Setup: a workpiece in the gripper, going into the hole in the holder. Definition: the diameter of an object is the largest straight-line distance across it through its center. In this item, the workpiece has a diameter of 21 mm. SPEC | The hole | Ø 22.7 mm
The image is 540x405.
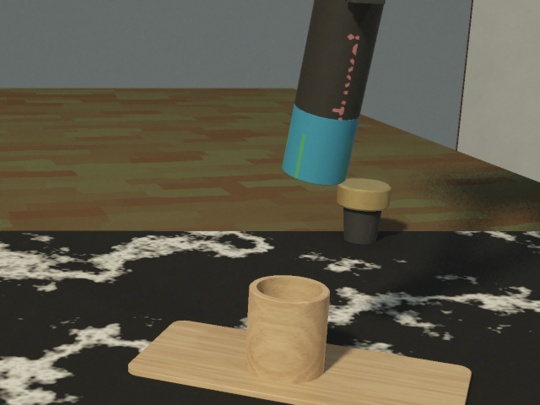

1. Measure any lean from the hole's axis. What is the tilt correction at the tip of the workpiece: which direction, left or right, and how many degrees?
Right, 7°
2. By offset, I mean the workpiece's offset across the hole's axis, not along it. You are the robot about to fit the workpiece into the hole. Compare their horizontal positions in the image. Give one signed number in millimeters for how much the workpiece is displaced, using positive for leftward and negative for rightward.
-5.4 mm
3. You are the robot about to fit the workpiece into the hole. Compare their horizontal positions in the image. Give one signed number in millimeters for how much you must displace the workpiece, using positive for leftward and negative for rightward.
+5.4 mm
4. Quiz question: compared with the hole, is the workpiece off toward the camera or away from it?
Toward it
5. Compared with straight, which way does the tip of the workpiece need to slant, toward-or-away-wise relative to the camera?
Toward the camera
